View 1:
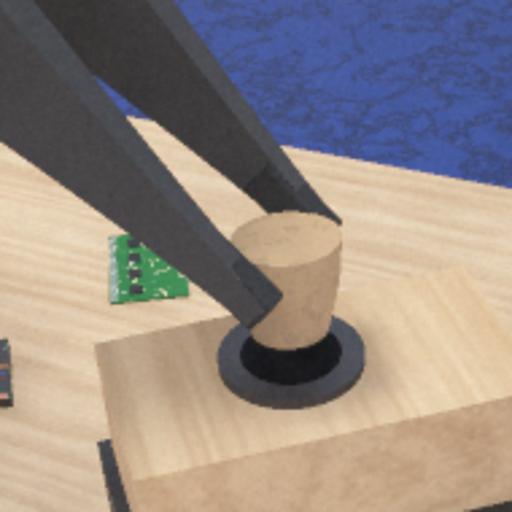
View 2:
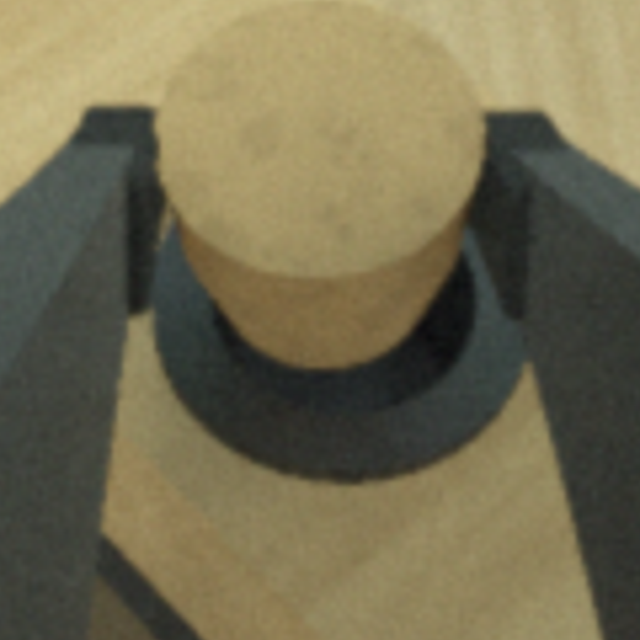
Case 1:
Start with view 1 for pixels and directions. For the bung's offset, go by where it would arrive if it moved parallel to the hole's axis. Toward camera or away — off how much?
2.5 mm away from the camera.
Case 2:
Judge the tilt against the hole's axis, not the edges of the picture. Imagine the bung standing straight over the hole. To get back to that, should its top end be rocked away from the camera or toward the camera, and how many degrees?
Toward the camera, 5 degrees.
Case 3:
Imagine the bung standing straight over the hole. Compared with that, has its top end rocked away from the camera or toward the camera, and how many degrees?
Away from the camera, 5 degrees.
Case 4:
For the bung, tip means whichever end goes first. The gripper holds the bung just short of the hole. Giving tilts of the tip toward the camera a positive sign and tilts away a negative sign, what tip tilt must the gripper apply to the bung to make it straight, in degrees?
-5°
